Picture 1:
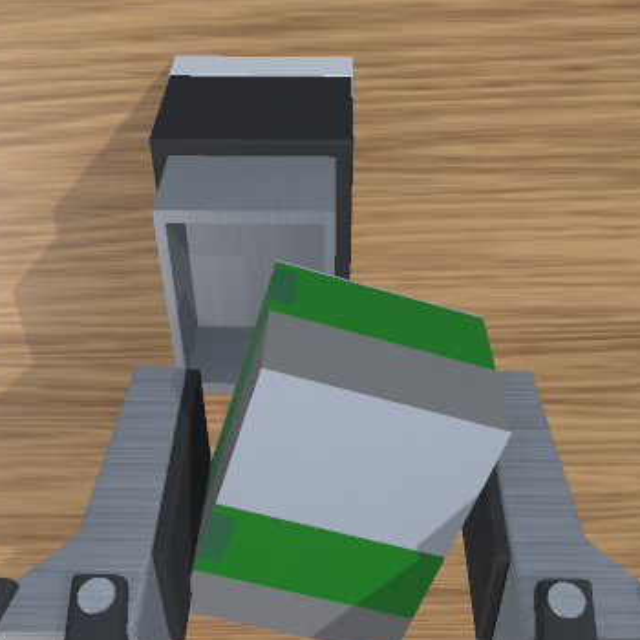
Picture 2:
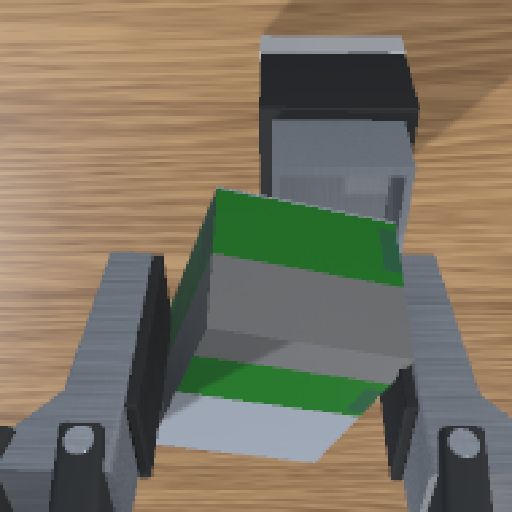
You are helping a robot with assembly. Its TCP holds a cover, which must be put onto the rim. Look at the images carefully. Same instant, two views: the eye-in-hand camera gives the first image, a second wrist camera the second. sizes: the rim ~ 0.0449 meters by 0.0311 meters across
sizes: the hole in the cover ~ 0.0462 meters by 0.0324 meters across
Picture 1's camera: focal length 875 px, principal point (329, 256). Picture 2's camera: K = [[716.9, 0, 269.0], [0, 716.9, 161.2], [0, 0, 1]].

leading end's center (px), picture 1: (335, 402)
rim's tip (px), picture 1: (250, 309)
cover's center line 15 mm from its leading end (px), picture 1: (334, 461)
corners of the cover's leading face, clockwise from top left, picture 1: (276, 258), (482, 315), (385, 521), (205, 478)
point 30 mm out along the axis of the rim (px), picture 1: (235, 436)
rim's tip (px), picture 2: (337, 241)
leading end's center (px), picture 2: (269, 273)
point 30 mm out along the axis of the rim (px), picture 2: (347, 345)
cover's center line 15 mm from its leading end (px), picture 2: (269, 337)
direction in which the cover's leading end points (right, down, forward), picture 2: [0.00, -0.74, 0.67]
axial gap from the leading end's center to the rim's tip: 16.6 mm
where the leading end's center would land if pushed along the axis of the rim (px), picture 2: (270, 219)
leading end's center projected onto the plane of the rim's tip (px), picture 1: (335, 336)

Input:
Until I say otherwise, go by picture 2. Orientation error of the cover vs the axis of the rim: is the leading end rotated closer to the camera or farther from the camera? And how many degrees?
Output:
9° closer

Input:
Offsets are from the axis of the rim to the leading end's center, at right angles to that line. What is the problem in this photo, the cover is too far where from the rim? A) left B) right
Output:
A

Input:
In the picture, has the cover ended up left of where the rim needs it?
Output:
Yes

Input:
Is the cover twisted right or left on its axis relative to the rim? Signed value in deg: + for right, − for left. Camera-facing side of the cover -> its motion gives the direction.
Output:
17

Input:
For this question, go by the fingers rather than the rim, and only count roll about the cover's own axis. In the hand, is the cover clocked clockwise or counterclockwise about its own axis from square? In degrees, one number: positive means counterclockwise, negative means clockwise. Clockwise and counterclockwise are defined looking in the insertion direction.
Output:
-17

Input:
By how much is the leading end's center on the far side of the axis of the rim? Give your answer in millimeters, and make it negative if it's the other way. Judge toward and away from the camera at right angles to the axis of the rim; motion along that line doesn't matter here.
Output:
-7.7

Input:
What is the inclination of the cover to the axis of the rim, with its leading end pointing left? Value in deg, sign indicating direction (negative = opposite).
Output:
0

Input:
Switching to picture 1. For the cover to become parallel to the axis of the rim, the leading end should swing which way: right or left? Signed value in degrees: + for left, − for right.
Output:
1
